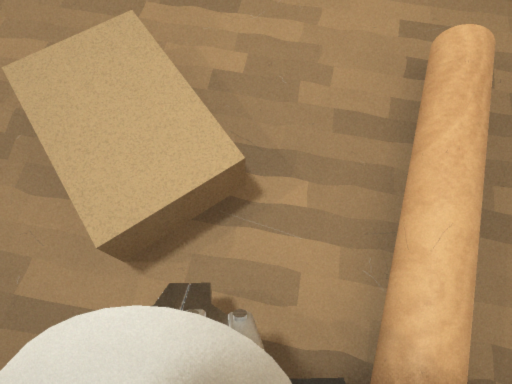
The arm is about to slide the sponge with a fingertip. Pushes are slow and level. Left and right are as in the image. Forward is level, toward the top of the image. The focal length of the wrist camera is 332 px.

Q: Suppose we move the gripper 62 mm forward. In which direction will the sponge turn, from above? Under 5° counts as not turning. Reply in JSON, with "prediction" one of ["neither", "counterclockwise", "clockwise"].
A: {"prediction": "counterclockwise"}

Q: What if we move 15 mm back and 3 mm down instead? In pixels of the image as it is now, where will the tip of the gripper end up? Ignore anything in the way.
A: [189, 346]
